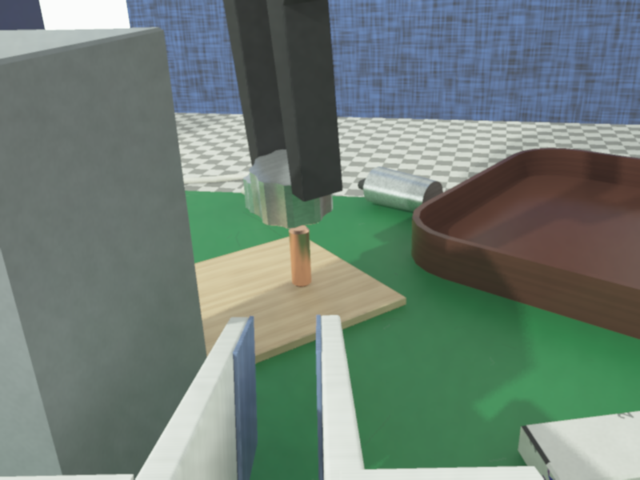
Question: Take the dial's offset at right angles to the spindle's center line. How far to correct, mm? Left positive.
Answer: -1.3 mm
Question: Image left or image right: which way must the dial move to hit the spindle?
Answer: Image right
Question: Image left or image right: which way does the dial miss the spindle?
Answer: Image left
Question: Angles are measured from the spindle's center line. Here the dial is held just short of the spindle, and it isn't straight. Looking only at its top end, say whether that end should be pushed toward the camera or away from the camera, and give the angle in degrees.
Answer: Away from the camera, 9°
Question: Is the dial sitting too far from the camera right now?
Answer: No
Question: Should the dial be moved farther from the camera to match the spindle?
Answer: Yes
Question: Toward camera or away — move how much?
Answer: 7.7 mm away from the camera.
